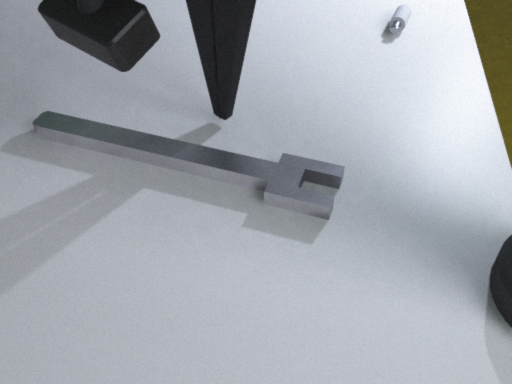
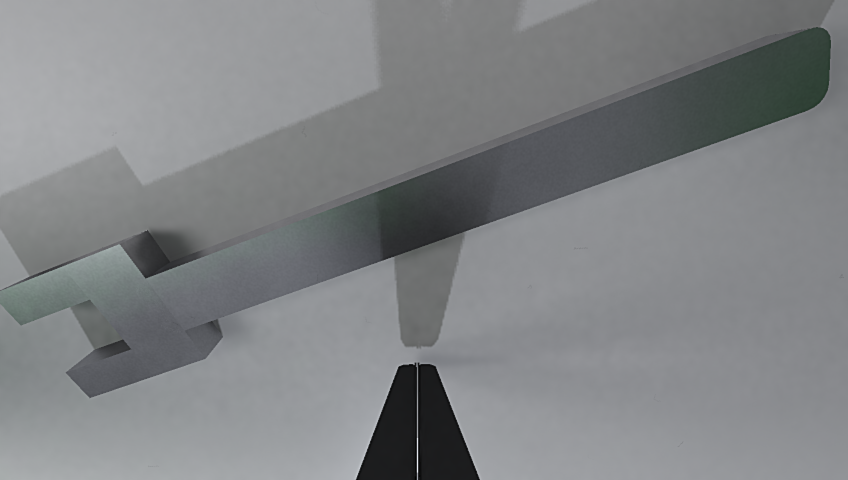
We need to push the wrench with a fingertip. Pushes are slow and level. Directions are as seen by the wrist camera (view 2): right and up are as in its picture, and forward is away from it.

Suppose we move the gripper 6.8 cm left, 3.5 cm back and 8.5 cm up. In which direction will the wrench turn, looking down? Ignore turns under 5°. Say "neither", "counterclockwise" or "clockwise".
clockwise
